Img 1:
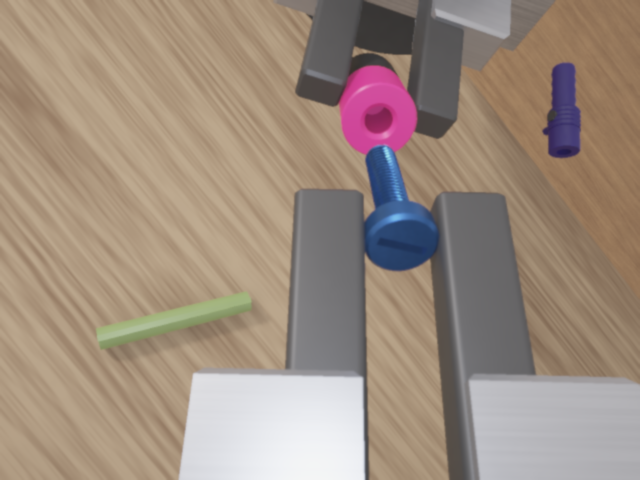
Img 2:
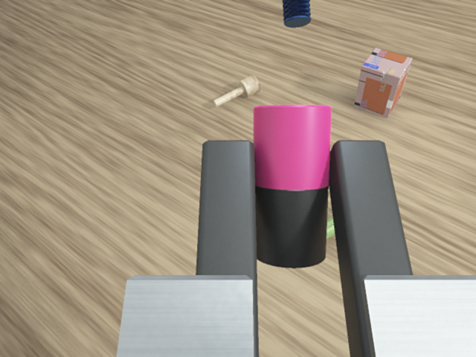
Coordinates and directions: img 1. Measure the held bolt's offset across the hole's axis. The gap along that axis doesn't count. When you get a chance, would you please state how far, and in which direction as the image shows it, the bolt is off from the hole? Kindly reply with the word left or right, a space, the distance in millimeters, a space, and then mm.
left 2 mm

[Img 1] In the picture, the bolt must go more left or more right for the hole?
More right

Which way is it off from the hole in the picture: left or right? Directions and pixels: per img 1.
Left

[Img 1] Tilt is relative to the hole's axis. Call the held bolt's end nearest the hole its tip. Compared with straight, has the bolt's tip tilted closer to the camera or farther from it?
Closer to the camera.

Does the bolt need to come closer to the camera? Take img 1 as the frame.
Yes.

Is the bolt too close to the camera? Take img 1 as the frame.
No.
